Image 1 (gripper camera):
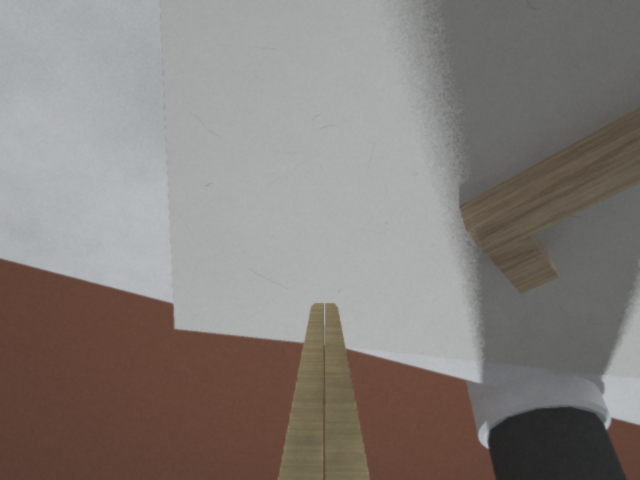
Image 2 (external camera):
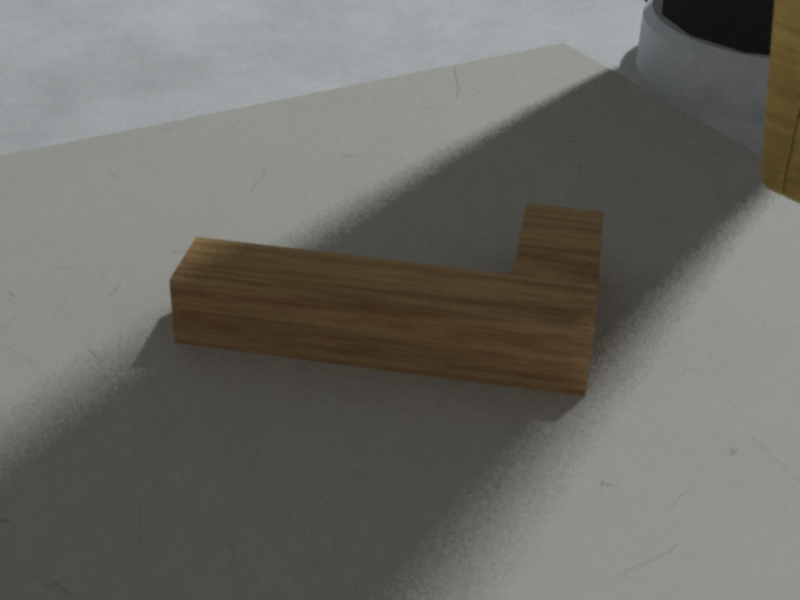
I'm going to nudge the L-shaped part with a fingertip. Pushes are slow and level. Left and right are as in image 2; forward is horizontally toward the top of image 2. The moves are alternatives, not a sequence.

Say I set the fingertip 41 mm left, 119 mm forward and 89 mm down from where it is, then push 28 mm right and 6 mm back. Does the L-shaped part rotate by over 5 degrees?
Yes

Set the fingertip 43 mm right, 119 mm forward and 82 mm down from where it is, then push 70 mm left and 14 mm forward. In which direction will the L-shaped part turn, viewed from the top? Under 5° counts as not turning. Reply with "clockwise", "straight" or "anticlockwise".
anticlockwise

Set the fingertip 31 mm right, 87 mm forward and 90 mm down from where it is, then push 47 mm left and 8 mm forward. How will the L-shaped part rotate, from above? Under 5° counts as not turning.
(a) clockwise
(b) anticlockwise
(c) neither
c

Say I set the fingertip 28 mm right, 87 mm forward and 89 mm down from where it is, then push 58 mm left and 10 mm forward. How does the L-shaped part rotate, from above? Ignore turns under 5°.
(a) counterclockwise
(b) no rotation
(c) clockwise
b

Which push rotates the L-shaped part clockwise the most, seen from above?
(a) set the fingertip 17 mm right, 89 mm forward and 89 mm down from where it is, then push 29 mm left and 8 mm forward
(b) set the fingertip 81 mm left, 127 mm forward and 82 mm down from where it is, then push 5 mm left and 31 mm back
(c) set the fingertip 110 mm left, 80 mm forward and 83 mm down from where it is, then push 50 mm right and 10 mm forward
(c)

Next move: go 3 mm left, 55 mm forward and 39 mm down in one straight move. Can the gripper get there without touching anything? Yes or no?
Yes

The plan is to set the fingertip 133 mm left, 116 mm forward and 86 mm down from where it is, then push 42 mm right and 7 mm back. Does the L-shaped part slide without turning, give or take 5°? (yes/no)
yes

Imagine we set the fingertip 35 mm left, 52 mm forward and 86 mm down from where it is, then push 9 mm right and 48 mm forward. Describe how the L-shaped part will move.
It slides, and turns counterclockwise by about 25° (seen from above).

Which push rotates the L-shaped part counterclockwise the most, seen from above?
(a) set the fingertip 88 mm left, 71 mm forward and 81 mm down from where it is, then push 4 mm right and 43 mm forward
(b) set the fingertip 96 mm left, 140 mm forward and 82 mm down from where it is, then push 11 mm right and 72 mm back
(b)

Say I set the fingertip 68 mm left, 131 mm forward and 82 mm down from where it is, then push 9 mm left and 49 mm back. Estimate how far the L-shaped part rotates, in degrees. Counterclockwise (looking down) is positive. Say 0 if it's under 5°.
29

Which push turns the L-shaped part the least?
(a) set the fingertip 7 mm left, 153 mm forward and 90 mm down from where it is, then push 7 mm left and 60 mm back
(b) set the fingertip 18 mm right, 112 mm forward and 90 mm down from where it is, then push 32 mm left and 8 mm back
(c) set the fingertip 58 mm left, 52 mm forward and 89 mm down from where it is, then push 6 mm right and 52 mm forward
(b)

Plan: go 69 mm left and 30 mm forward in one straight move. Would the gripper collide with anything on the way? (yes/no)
no
